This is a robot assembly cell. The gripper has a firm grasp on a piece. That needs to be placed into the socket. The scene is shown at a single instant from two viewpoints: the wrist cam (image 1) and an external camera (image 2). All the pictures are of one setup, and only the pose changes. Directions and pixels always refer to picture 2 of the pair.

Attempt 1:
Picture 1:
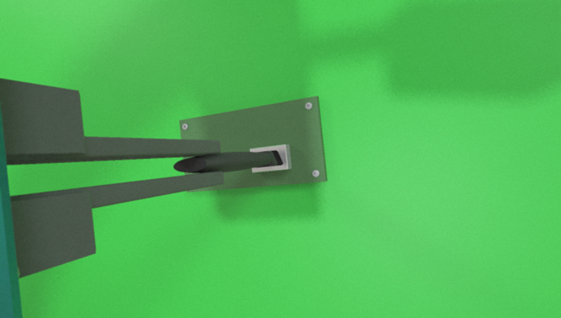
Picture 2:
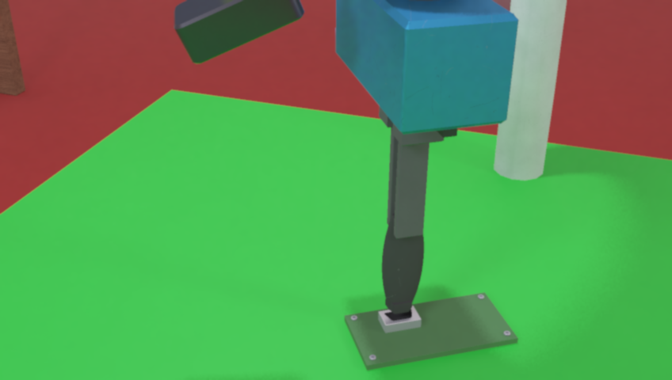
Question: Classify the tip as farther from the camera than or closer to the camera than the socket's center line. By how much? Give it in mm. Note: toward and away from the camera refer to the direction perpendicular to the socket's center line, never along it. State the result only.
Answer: 0.0 mm
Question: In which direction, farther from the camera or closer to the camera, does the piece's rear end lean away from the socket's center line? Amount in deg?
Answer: 0°
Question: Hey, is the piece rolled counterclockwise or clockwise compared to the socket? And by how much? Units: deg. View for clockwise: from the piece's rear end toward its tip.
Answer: 0°
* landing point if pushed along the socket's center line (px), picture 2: (399, 315)
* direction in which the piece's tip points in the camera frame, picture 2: [-0.01, 0.87, 0.48]

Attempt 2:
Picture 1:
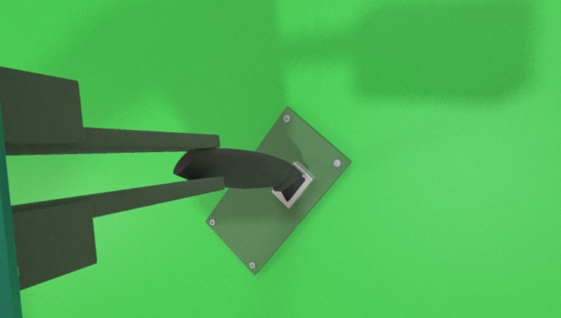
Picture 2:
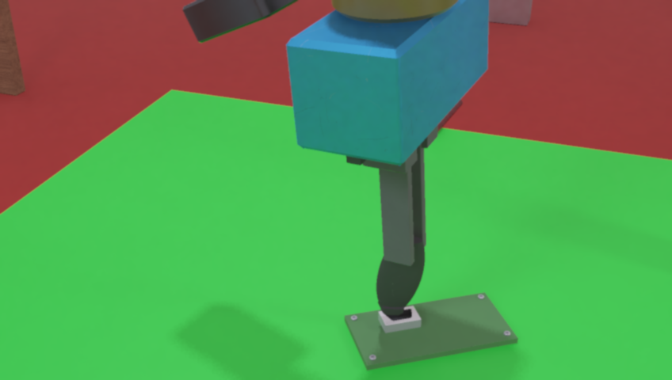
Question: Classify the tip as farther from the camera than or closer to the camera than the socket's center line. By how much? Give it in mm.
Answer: closer, 3.7 mm
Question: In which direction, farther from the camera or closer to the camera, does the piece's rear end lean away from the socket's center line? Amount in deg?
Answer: closer, 18°
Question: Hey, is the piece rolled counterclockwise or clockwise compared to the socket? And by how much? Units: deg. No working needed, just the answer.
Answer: clockwise, 14°
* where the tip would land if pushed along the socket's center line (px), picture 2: (390, 317)
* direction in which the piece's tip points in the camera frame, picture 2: [-0.09, 0.67, 0.74]

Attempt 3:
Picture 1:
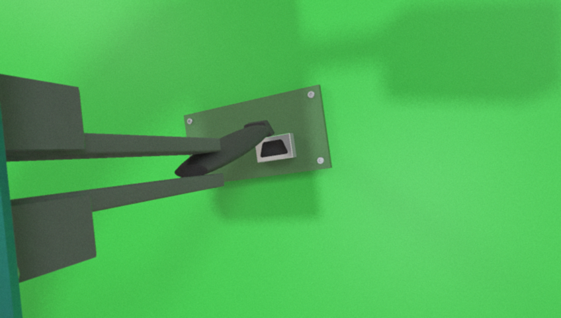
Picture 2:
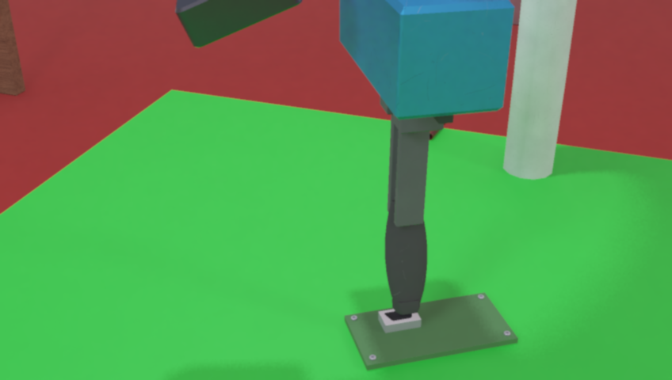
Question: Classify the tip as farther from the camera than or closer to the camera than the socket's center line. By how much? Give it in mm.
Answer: closer, 11.9 mm
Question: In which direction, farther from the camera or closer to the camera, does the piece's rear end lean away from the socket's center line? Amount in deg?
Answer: farther, 17°
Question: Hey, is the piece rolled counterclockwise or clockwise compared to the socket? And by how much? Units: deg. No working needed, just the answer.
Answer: clockwise, 2°
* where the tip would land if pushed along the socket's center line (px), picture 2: (407, 326)
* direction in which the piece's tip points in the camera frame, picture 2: [0.05, 0.98, 0.21]

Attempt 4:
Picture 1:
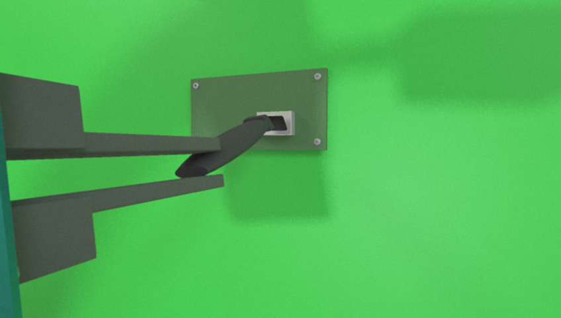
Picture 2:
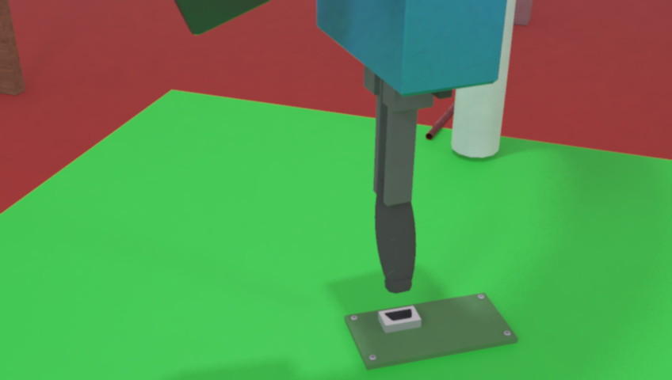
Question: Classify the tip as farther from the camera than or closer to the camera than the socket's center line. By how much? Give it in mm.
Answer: closer, 0.1 mm
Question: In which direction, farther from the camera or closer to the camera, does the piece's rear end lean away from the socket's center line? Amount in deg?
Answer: farther, 19°
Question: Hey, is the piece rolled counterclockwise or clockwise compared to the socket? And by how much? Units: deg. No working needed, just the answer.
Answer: counterclockwise, 7°
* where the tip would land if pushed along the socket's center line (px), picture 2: (399, 315)
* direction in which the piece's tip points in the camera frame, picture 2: [0.10, 0.98, 0.16]

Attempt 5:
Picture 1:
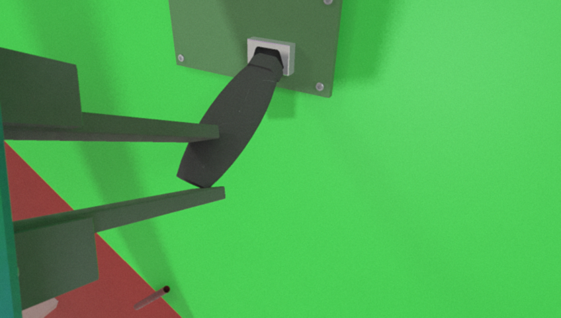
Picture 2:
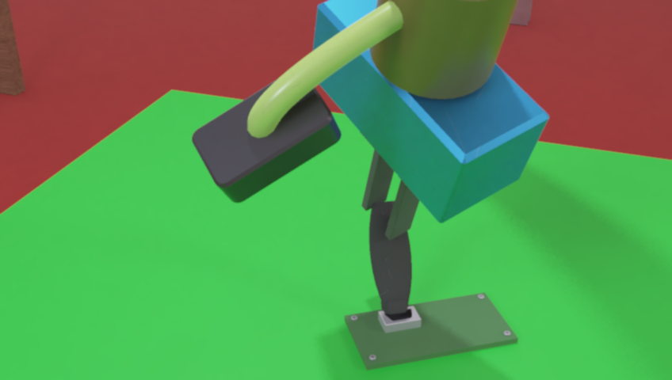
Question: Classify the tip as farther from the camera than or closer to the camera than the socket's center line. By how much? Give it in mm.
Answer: closer, 0.3 mm
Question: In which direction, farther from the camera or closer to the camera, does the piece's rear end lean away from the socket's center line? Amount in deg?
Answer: farther, 30°
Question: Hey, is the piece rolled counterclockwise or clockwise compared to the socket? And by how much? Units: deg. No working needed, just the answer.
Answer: clockwise, 3°
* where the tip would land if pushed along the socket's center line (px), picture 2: (396, 315)
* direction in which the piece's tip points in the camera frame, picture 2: [0.11, 0.99, -0.03]

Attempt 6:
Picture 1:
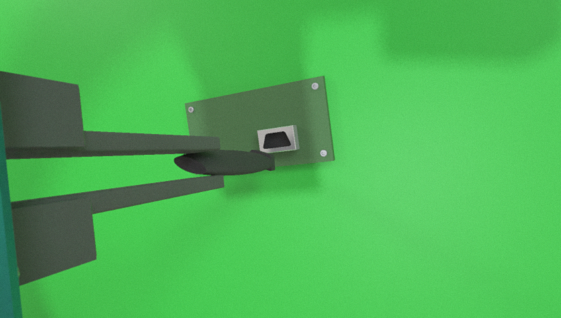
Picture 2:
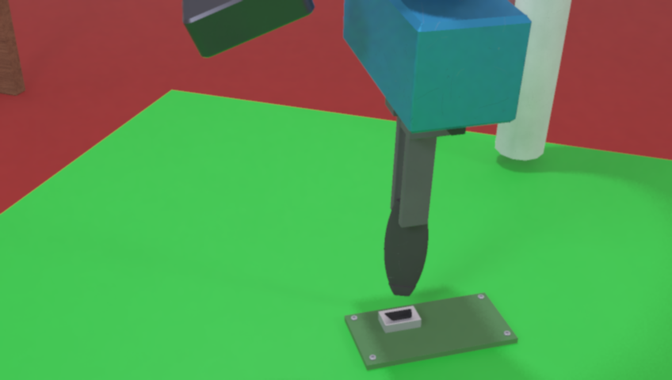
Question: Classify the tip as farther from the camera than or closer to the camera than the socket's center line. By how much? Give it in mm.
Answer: farther, 11.7 mm
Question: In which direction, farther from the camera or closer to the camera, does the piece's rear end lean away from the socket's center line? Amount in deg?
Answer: closer, 4°
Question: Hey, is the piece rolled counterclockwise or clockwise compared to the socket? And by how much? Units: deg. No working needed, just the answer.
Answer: clockwise, 22°
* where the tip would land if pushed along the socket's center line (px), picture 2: (401, 304)
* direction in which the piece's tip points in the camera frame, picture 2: [-0.02, 0.84, 0.55]
